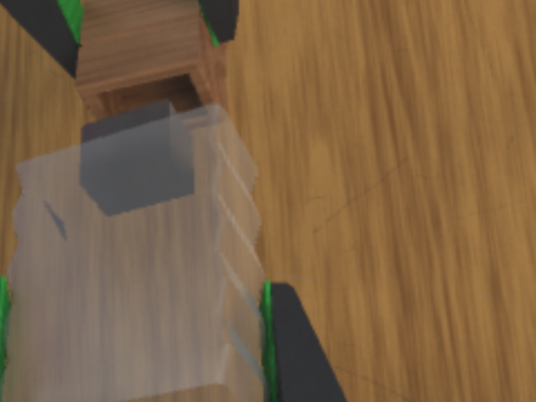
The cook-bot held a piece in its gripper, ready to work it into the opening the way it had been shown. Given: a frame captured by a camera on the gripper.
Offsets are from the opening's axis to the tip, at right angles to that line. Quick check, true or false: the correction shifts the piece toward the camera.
False
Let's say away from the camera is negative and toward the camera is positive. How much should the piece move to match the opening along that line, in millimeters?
-3.4 mm
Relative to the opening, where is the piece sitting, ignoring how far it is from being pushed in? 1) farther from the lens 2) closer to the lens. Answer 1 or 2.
2
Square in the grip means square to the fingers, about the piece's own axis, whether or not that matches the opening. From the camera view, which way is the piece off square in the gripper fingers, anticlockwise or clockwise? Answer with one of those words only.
anticlockwise
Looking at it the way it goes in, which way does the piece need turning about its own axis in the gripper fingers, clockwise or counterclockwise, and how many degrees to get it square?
26° clockwise
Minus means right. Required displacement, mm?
-1.7 mm
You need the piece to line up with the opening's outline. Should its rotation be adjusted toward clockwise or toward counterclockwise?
It should be adjusted toward clockwise.
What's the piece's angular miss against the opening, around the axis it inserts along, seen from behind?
4 degrees counterclockwise
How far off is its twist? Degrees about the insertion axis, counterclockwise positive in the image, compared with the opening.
+4
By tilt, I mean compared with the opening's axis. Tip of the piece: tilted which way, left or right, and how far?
2° to the left
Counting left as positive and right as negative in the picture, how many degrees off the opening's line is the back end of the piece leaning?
-2°
